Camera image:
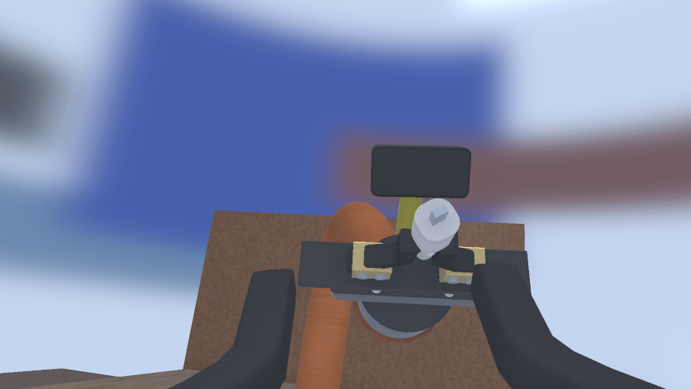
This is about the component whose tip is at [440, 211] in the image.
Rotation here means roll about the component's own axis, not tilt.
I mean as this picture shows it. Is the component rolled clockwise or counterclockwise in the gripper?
Counterclockwise
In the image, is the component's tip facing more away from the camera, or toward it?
Toward
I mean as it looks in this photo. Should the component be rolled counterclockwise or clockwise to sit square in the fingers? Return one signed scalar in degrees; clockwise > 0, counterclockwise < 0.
30
